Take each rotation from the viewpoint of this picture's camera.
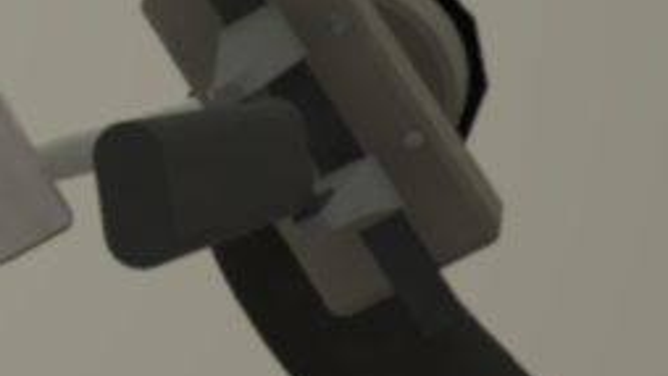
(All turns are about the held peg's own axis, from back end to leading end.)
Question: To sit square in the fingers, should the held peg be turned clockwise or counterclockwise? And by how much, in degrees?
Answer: counterclockwise, 22°
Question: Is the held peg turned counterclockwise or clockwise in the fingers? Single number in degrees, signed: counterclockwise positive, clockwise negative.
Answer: -22
